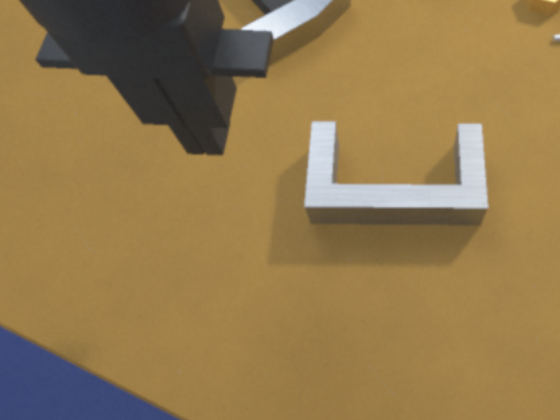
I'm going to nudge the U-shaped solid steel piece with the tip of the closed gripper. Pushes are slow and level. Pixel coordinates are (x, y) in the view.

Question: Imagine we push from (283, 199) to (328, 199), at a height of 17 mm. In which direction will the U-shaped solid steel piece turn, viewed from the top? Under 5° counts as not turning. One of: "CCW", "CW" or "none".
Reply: none
